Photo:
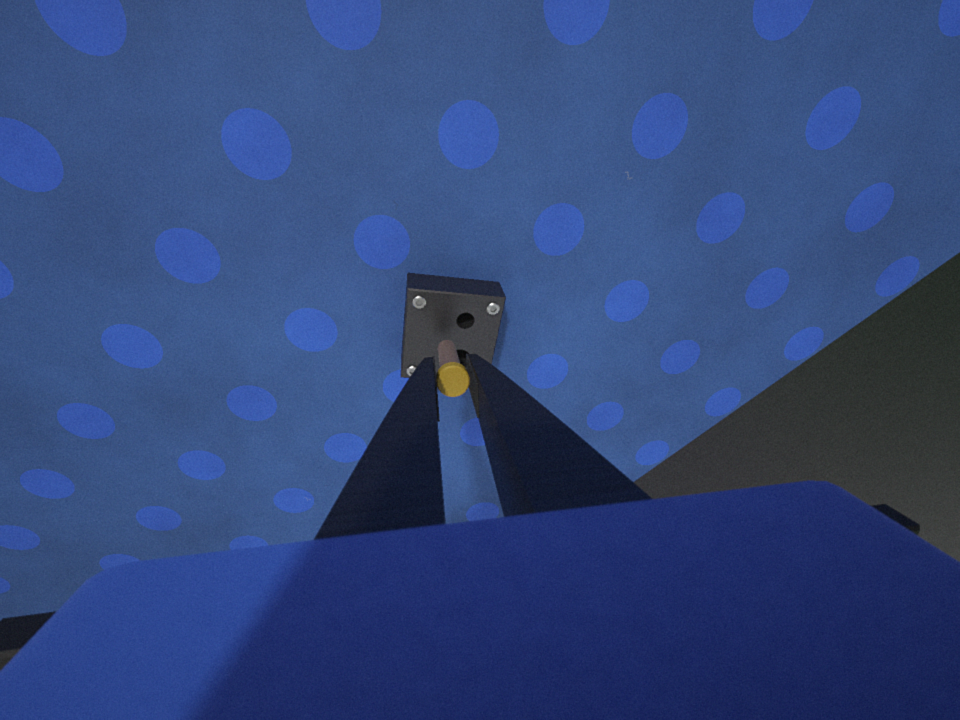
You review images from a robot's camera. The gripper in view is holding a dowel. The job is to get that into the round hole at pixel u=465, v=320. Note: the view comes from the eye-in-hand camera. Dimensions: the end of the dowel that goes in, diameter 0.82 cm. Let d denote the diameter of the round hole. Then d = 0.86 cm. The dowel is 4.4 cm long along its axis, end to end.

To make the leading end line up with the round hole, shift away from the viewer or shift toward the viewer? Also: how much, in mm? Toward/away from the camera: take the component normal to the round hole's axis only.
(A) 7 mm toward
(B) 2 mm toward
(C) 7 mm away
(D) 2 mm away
A
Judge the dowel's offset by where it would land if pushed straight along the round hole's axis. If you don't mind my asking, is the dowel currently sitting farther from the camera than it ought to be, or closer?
farther
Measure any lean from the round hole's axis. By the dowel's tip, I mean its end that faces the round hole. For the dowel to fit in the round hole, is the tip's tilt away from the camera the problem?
Yes
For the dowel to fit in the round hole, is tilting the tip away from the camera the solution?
No
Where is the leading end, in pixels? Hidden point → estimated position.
(446, 348)
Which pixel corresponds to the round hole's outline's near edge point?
(464, 312)
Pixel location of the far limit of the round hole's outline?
(466, 328)
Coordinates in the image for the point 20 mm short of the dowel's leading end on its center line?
(449, 361)
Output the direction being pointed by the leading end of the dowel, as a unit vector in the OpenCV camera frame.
[-0.13, -0.31, 0.94]
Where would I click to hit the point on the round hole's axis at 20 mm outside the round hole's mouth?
(470, 342)
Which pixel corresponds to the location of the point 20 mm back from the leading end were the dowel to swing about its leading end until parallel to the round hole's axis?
(450, 373)
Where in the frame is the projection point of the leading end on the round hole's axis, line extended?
(468, 331)
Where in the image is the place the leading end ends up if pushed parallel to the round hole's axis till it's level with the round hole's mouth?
(444, 337)
